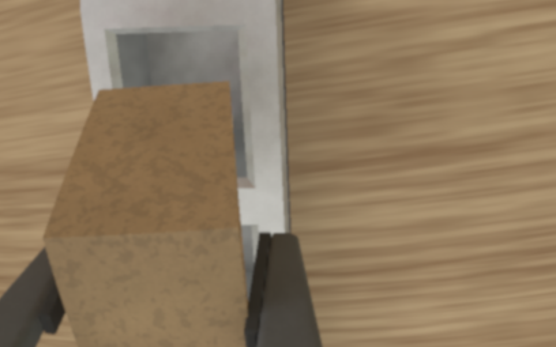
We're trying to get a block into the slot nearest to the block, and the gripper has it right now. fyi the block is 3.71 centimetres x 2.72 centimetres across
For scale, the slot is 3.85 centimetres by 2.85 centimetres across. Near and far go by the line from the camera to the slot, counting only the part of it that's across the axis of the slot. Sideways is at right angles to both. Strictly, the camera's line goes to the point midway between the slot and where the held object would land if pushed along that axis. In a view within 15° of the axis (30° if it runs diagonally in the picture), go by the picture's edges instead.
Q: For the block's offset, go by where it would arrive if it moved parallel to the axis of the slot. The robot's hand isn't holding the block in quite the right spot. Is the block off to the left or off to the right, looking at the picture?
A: It's off to the right.
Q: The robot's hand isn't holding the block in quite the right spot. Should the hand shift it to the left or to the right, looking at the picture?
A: It should shift it to the left.
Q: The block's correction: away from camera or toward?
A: Toward the camera.
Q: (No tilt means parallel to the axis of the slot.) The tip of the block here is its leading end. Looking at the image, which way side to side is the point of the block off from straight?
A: Left
